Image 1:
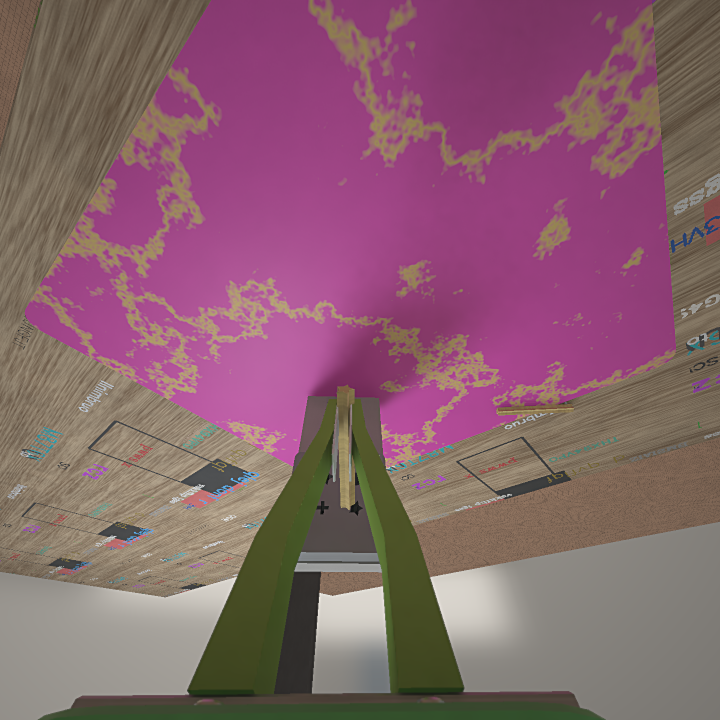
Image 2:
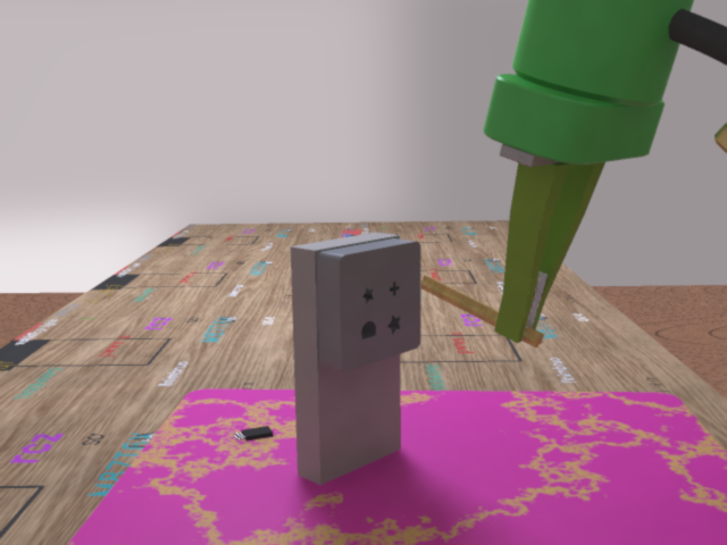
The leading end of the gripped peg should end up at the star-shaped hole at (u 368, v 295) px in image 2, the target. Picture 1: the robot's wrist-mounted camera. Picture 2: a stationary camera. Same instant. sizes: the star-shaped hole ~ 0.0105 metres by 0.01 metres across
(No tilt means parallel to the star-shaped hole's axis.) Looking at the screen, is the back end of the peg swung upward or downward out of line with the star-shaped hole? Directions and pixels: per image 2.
downward
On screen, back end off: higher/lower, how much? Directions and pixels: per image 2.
Lower, 15°
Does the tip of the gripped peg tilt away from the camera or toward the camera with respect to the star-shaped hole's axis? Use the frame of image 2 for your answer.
Toward
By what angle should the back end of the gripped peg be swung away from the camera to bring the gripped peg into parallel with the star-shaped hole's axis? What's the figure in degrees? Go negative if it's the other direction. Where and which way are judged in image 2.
-7
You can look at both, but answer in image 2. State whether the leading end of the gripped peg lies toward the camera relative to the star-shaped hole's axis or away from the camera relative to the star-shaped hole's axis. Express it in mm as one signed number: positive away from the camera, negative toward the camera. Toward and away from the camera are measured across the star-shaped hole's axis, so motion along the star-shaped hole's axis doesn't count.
2.3
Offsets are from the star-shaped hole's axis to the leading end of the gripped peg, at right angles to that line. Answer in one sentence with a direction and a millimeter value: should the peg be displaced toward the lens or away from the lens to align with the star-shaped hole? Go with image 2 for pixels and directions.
It should be displaced 2.3 mm toward the lens.
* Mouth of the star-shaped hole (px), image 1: (355, 508)
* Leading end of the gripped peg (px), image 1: (347, 504)
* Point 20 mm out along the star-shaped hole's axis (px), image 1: (356, 496)
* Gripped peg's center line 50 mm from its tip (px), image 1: (345, 438)
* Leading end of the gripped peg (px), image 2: (423, 281)
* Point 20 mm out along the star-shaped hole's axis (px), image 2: (392, 299)
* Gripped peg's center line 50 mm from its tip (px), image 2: (493, 316)
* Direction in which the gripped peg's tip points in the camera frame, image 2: [-0.72, -0.38, 0.58]
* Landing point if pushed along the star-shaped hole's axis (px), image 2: (375, 272)
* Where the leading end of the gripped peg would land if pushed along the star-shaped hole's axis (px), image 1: (346, 527)
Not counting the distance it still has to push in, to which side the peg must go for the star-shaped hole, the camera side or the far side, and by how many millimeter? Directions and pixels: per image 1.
To the far side, 13.2 mm.
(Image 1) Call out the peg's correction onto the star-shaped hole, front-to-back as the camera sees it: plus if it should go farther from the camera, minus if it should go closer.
+13.2 mm
